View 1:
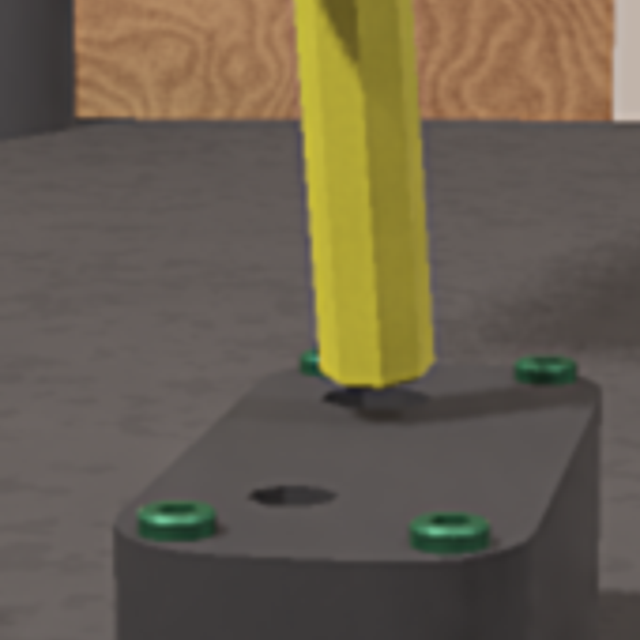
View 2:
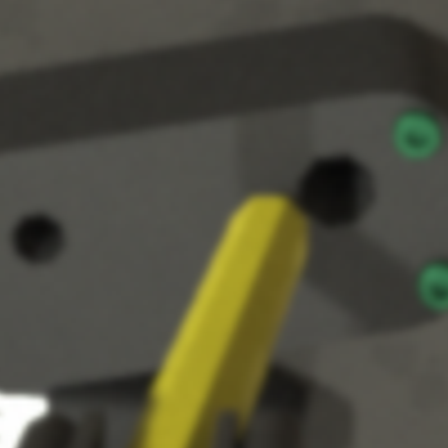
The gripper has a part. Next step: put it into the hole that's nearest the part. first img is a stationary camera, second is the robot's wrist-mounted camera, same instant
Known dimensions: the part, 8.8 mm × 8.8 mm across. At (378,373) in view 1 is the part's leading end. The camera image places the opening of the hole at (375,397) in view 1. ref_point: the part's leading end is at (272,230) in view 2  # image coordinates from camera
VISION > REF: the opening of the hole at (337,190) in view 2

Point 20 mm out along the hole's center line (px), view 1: (377,169)
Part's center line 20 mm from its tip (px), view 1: (363,144)
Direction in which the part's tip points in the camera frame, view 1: [0.05, 0.96, 0.29]
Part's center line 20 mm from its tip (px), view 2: (233,325)
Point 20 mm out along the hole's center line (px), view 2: (338,283)
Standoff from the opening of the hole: 3.8 mm
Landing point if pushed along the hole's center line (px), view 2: (273,213)
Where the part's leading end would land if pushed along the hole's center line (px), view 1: (377,417)
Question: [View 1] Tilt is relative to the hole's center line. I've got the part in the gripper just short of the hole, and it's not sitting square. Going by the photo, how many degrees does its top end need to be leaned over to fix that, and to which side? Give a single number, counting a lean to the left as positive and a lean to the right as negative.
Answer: -4°
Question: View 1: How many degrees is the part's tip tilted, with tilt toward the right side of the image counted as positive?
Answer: 4°
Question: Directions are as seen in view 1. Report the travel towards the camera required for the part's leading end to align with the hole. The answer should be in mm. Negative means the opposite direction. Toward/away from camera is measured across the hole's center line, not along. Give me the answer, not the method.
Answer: -8.2
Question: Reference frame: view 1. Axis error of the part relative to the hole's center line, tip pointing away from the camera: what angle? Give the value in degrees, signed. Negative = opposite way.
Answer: +9
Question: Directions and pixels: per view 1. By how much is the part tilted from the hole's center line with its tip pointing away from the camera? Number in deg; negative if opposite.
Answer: +9
